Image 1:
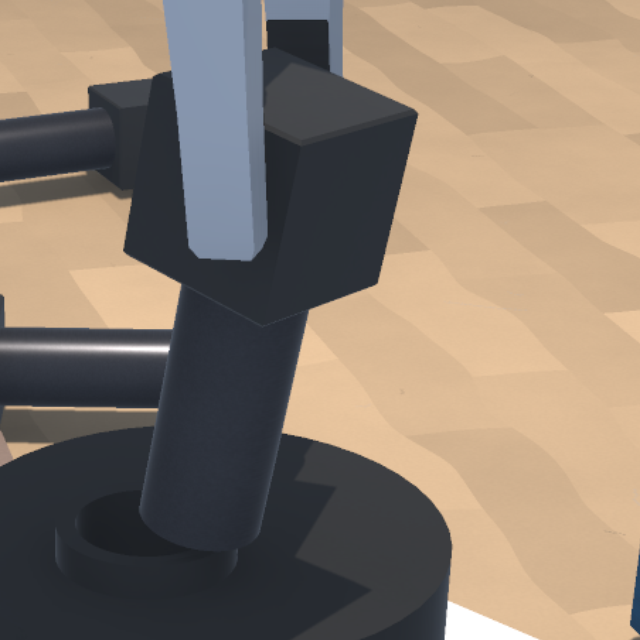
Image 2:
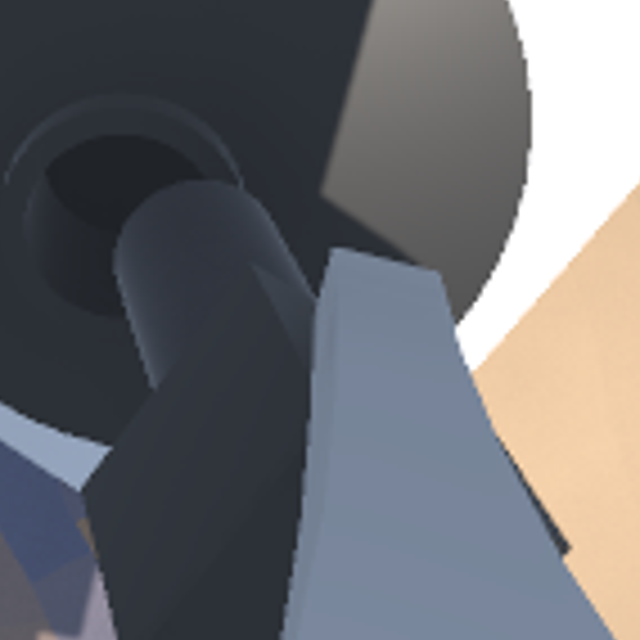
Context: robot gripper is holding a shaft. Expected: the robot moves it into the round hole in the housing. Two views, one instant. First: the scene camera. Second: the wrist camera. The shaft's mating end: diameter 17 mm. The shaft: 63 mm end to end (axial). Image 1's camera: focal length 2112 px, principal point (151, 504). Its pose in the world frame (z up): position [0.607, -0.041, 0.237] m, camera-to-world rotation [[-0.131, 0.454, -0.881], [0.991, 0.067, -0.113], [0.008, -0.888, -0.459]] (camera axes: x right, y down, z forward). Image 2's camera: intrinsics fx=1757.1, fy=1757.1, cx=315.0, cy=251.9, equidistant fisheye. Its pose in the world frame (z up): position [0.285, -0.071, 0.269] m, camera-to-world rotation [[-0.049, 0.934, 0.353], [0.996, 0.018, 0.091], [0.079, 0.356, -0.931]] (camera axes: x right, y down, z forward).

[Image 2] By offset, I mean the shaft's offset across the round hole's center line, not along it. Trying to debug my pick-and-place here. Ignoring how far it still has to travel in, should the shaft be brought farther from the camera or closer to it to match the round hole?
Closer
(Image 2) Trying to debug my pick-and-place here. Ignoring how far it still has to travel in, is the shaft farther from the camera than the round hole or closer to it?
Farther
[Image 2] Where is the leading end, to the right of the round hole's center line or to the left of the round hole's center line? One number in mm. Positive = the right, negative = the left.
+7.7
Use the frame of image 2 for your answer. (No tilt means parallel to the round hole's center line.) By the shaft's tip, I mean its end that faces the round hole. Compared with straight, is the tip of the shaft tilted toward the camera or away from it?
The tip is tilted 3° toward the camera.
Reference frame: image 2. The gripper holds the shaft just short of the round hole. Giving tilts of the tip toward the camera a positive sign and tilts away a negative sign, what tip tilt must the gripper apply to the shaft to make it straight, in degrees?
-3°
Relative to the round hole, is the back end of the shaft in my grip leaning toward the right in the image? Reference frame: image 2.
Yes
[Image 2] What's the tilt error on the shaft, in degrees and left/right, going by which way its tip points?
9° left
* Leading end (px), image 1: (199, 517)
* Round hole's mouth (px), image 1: (146, 522)
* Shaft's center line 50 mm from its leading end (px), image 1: (268, 185)
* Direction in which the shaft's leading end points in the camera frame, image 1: [-0.16, 0.84, 0.51]
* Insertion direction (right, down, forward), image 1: [-0.01, 0.89, 0.46]
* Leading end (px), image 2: (197, 257)
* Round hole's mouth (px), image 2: (122, 227)
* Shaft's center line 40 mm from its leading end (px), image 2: (283, 452)
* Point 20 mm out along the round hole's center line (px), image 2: (117, 302)
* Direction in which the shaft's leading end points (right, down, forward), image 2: [-0.23, -0.40, 0.89]
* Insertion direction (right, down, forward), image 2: [-0.08, -0.36, 0.93]
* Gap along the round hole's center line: 2.5 mm
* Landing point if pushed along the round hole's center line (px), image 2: (196, 248)
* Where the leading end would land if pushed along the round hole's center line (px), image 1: (199, 533)
